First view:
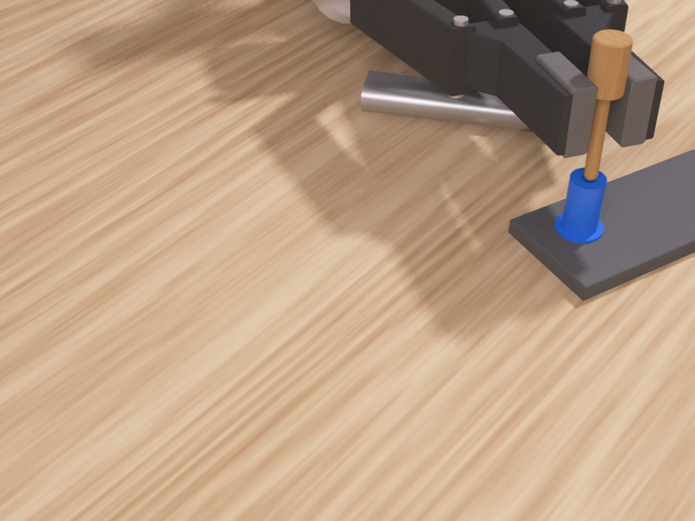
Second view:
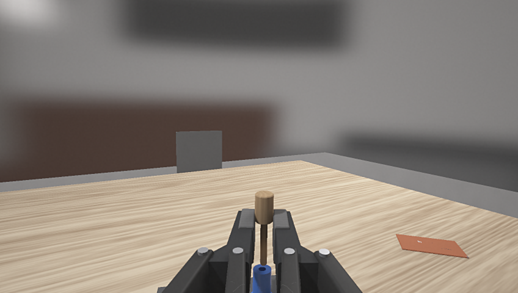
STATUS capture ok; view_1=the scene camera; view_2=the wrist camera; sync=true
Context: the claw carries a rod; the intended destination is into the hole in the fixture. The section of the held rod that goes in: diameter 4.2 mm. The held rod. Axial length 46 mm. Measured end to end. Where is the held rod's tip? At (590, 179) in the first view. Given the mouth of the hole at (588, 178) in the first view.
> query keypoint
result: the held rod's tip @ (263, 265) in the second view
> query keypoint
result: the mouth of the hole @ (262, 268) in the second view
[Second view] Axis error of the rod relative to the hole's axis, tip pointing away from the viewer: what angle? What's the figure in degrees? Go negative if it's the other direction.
4
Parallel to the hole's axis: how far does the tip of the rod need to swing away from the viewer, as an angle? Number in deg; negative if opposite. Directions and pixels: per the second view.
-4
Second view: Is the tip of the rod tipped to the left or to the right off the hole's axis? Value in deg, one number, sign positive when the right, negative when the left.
1
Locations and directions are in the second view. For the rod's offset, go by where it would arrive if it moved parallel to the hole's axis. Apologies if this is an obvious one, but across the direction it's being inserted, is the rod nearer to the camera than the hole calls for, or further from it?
further
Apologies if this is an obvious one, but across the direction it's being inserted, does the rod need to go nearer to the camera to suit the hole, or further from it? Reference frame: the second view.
nearer
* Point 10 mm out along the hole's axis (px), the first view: (593, 151)
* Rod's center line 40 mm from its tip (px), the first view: (609, 57)
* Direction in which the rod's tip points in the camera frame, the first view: [0.00, 0.79, 0.61]
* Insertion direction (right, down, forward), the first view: [-0.01, 0.76, 0.65]
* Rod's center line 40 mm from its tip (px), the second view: (264, 203)
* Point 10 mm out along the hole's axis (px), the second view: (262, 253)
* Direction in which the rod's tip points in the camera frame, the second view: [-0.01, 0.98, 0.22]
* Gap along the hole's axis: 0.12 cm
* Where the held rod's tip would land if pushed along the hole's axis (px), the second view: (263, 267)
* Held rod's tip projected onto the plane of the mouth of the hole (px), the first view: (589, 182)
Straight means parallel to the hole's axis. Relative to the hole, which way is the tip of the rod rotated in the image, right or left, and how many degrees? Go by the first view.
Right, 2 degrees
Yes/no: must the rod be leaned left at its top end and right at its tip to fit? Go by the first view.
no
